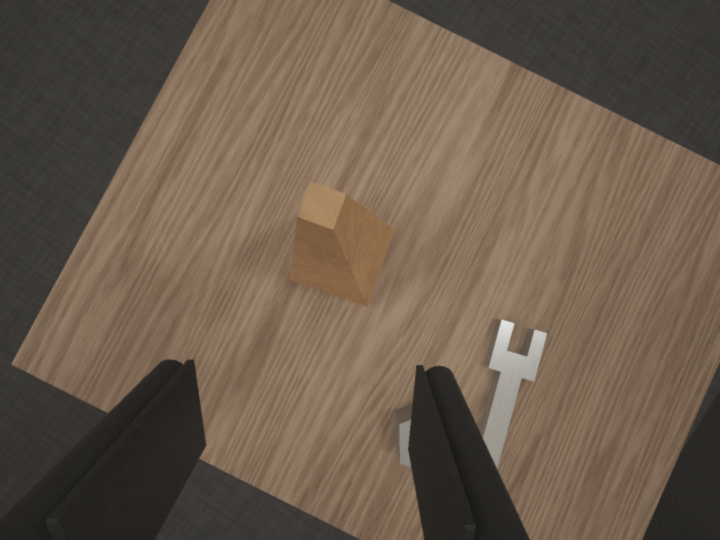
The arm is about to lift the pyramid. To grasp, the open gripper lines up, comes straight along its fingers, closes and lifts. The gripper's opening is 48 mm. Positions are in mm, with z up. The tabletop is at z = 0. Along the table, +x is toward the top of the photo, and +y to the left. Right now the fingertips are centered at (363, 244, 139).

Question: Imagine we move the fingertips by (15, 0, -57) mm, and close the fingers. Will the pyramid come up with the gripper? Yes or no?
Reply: No

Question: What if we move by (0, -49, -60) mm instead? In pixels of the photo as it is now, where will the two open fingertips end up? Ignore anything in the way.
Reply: (389, 348) and (503, 351)

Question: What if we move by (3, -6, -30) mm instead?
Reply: (265, 361) and (414, 364)

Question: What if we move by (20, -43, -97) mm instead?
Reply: (368, 297) and (458, 299)

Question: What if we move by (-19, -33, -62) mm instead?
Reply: (349, 394) and (463, 396)

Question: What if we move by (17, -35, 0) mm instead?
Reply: (353, 330) and (558, 335)

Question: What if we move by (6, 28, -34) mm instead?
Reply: (166, 346) and (311, 349)

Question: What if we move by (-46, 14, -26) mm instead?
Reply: (191, 526) and (350, 529)
